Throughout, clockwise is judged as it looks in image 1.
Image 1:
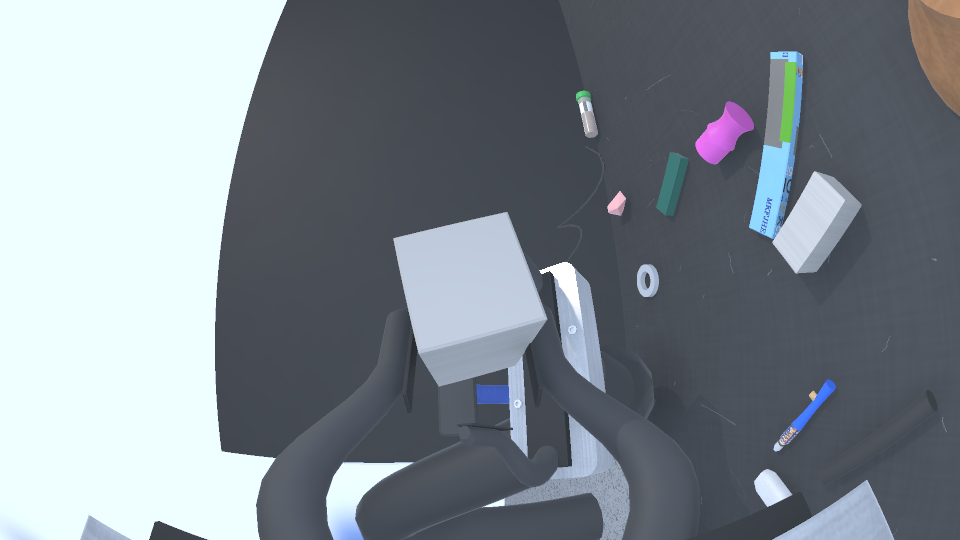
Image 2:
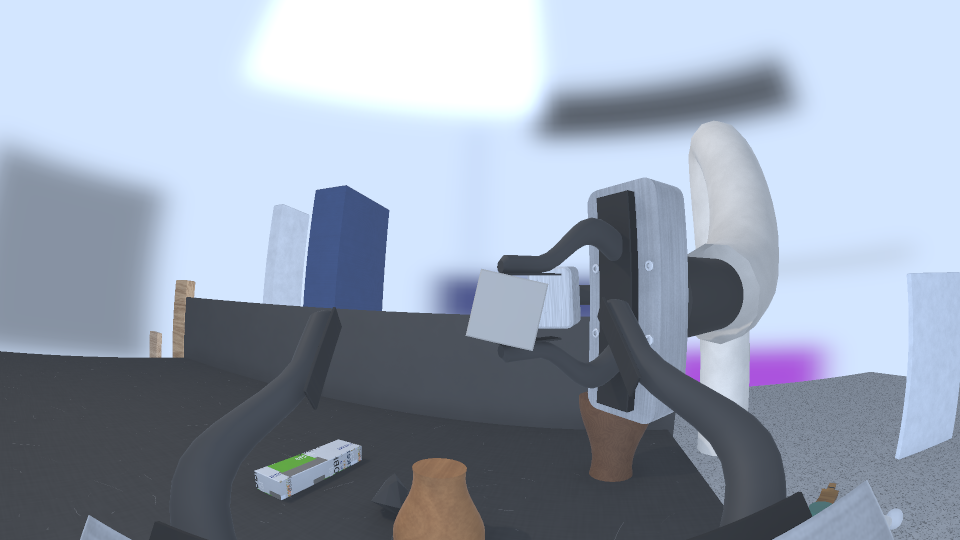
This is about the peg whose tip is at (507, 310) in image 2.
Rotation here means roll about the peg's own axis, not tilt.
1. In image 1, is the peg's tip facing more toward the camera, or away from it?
Away
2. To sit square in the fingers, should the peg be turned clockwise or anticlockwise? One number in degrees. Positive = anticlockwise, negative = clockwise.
-13
